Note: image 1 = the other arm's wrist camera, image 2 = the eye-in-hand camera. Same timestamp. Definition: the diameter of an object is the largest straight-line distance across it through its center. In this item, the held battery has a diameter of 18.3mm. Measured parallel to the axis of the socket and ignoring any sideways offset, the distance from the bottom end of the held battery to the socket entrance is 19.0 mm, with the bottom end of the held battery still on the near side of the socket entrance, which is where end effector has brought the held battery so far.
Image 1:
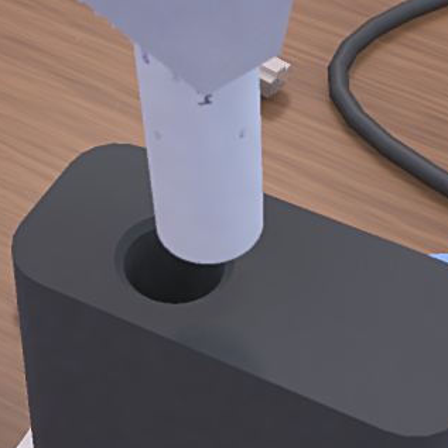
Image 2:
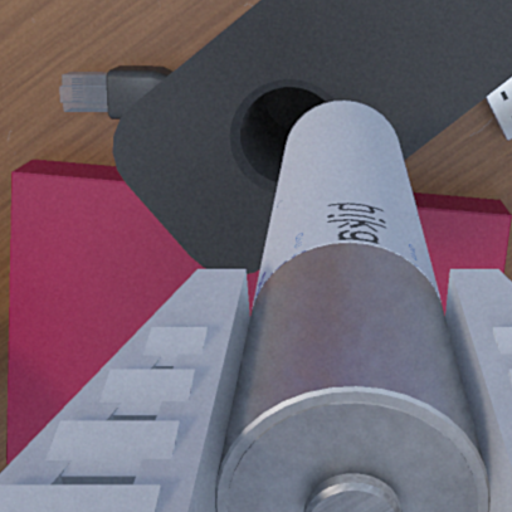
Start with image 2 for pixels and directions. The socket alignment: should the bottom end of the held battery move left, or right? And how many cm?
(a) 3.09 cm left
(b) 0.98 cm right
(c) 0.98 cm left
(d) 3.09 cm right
c
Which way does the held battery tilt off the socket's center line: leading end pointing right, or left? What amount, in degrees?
0°
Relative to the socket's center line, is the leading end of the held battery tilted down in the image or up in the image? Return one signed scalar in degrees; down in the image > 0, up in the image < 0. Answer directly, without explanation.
-6
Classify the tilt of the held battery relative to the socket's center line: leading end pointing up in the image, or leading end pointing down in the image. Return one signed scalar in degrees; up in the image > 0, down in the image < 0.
+6
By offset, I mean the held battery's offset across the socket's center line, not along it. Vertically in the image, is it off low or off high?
High
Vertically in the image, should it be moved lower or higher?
Lower
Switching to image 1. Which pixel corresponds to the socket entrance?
(174, 258)
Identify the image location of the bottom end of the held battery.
(209, 222)
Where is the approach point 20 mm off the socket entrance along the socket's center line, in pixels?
(176, 183)
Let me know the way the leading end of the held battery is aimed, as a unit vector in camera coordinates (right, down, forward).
[0.04, 0.68, 0.73]
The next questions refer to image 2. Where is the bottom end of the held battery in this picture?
(342, 155)
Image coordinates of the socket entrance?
(289, 138)
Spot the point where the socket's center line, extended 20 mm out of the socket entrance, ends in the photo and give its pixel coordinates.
(281, 168)
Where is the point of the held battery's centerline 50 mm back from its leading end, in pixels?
(348, 360)
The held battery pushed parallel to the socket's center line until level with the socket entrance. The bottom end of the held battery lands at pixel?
(341, 128)
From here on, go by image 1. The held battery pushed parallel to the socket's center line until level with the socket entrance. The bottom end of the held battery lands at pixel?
(205, 292)
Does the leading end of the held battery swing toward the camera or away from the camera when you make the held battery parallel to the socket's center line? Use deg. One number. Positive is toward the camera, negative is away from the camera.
+2
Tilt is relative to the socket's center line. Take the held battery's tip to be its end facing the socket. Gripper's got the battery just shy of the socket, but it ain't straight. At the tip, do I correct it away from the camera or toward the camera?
Toward
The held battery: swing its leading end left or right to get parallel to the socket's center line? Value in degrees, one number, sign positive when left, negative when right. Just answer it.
+5
